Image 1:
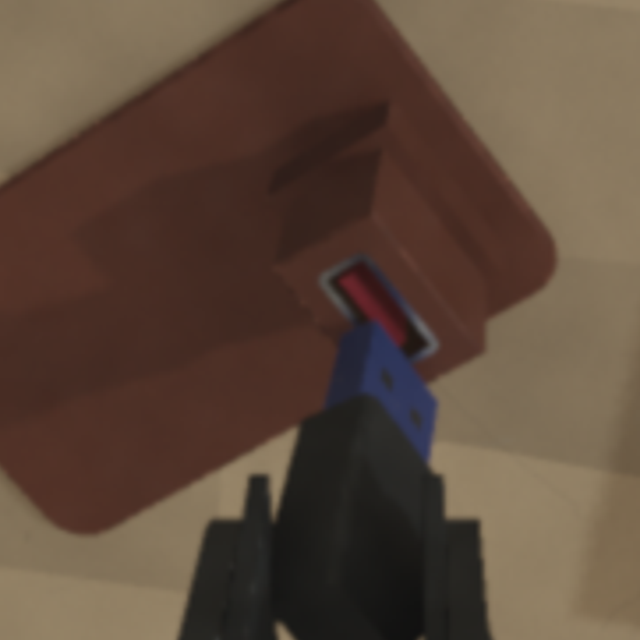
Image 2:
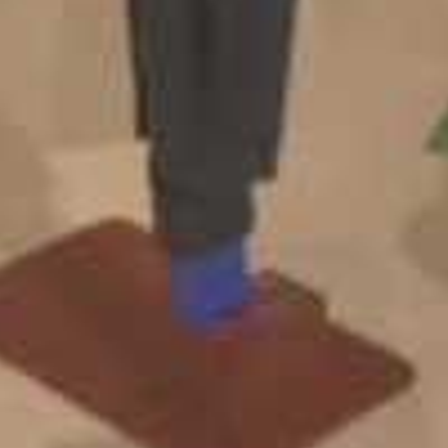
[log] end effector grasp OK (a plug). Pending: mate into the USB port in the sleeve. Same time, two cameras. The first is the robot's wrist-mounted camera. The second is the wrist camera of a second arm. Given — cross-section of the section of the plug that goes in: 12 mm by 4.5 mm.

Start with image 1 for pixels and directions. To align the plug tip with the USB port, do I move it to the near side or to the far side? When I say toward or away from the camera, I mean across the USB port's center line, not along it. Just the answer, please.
Near side
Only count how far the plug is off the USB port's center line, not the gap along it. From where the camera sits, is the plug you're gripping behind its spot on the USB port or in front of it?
Behind
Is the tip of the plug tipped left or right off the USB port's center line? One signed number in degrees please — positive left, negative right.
-3
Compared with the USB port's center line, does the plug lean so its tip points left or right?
Right
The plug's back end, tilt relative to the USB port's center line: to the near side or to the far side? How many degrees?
Far side, 3°
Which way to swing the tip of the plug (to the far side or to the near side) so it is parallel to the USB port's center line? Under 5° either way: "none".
none
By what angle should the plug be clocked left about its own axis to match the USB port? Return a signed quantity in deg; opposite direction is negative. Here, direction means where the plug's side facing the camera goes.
3
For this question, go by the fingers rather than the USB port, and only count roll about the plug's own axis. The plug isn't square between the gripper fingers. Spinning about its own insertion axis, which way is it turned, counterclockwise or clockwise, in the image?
counterclockwise
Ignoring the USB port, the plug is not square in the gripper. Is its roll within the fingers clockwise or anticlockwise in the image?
Anticlockwise
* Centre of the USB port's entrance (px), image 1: (378, 312)
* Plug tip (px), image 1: (390, 367)
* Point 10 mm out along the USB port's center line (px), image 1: (369, 376)
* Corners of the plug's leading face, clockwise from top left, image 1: (340, 333), (376, 316), (439, 401), (403, 417)
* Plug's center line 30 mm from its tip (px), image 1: (342, 618)
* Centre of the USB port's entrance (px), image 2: (252, 302)
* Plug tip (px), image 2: (212, 308)
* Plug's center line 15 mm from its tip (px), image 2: (204, 221)
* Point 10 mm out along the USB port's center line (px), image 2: (251, 246)
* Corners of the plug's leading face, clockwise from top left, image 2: (173, 319), (232, 289), (251, 298), (192, 328)
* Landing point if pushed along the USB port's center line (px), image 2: (212, 310)
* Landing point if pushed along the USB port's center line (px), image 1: (390, 365)
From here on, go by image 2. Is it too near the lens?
Yes
